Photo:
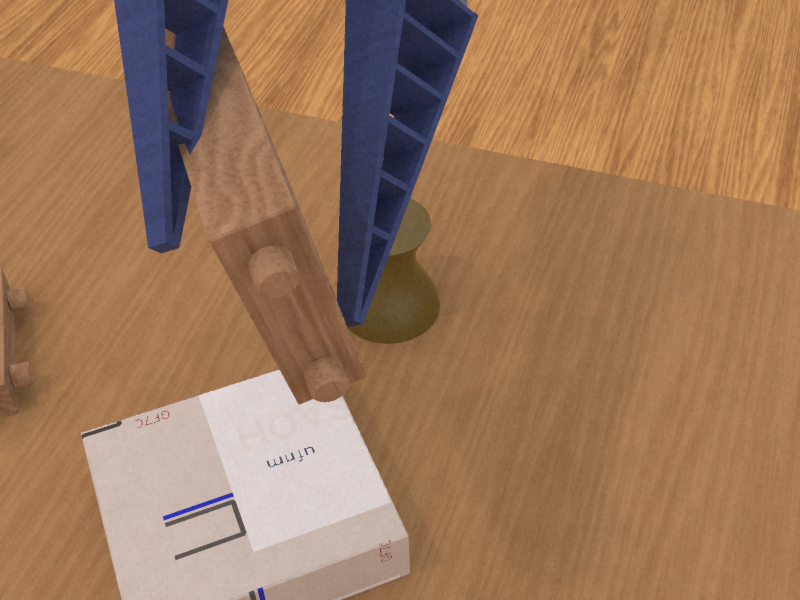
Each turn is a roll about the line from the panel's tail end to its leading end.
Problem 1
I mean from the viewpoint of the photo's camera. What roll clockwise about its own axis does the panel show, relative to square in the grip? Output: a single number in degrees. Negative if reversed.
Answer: 31

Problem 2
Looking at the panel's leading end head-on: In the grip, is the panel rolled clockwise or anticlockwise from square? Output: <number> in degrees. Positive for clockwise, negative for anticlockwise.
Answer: 31
